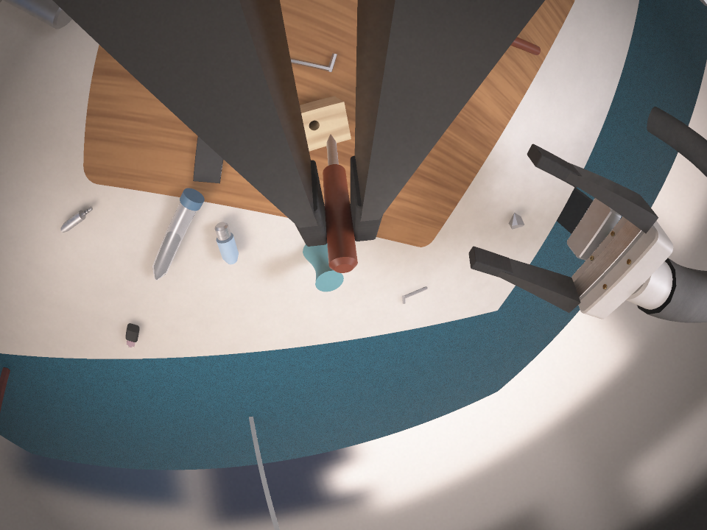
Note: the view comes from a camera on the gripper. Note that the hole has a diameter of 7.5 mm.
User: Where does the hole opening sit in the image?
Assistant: (314, 125)
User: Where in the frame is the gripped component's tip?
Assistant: (330, 134)
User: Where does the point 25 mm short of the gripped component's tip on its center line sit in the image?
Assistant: (333, 162)
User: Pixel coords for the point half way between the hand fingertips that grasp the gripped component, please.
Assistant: (339, 222)
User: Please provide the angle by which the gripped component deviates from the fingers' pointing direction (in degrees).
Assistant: 73
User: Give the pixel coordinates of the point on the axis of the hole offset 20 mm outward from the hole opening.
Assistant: (320, 133)
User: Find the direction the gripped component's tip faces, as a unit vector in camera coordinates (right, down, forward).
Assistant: [-0.11, -0.88, 0.47]
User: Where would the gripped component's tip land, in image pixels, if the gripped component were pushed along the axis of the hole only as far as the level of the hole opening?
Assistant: (316, 119)
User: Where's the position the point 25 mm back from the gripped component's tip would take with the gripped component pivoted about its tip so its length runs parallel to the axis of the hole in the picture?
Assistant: (343, 148)
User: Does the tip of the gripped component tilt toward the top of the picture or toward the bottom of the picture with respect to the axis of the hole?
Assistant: up
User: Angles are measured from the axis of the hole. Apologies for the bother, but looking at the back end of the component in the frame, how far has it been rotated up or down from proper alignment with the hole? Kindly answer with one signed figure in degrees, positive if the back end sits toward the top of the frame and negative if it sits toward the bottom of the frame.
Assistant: -18°
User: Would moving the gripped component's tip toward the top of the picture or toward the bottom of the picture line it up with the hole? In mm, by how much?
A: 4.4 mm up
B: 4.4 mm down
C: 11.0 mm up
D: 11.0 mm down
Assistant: B
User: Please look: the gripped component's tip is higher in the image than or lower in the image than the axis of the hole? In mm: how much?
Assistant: 4.4 mm higher
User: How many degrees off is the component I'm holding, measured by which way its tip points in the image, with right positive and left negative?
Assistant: 11°
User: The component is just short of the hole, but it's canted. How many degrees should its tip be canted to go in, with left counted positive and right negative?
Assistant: +11°
